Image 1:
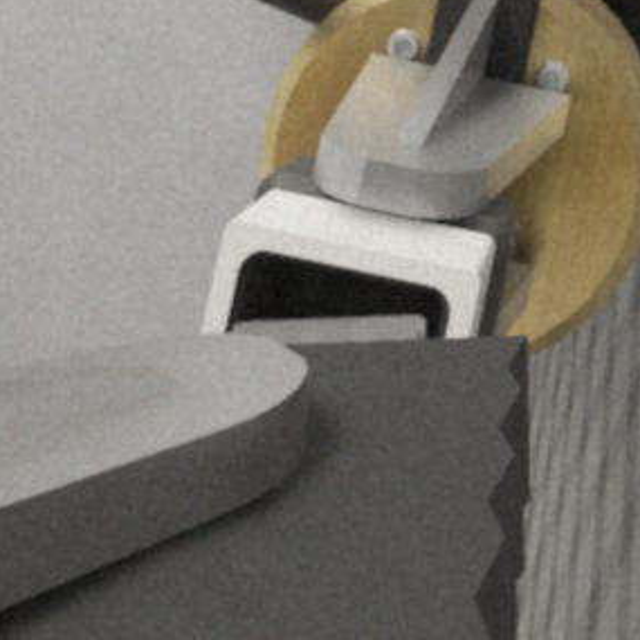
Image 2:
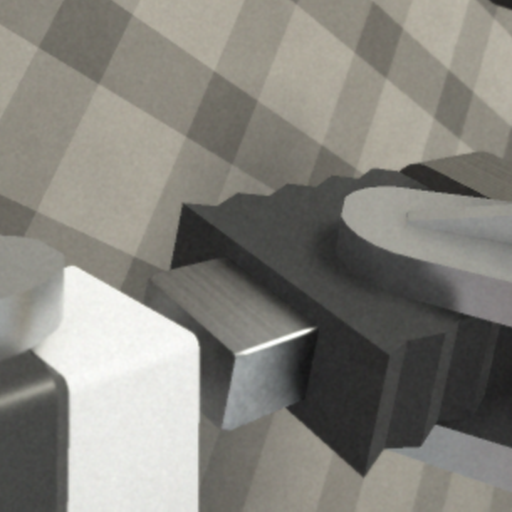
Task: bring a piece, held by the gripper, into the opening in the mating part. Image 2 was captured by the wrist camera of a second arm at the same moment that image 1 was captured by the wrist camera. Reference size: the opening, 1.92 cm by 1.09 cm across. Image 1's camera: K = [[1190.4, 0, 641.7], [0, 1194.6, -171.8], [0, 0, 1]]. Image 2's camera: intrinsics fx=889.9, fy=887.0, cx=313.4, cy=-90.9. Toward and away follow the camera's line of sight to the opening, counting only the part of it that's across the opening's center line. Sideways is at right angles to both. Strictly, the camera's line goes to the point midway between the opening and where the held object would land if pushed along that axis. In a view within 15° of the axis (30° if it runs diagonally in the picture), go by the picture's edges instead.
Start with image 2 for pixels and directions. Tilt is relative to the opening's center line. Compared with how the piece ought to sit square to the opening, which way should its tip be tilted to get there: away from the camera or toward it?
Away from the camera
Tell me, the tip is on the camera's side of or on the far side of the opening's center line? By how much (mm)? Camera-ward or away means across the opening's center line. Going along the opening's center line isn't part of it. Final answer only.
far side, 1.3 mm
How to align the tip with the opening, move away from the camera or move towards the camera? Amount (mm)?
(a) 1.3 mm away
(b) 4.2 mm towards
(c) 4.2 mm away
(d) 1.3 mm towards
d
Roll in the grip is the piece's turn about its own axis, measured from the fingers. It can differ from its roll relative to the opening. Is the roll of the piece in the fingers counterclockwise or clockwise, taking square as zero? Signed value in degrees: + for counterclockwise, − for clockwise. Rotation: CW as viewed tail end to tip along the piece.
0
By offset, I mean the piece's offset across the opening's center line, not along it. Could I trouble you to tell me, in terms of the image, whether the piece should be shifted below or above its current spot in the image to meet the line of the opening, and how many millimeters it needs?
Below, 1.2 mm
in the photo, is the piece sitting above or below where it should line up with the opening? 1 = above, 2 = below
1
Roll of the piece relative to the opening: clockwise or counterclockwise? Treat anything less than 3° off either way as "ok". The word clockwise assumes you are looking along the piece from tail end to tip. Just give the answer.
counterclockwise
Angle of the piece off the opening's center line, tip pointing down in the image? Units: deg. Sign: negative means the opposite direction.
-1
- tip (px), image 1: (333, 364)
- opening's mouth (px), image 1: (334, 334)
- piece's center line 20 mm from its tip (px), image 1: (275, 486)
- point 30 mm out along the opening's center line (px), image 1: (226, 488)
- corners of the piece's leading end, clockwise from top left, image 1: (241, 322), (422, 315), (423, 406), (243, 414)
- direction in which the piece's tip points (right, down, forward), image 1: [-0.05, 0.01, 1.00]
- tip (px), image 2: (182, 350)
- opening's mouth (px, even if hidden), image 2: (126, 383)
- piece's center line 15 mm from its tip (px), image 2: (286, 316)
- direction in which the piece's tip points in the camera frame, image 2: [-0.71, -0.08, -0.70]
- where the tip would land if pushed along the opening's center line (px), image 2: (117, 372)
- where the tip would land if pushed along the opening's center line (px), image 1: (353, 333)
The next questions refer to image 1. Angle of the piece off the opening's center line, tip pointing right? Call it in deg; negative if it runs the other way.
-3
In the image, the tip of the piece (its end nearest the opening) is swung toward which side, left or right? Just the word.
left
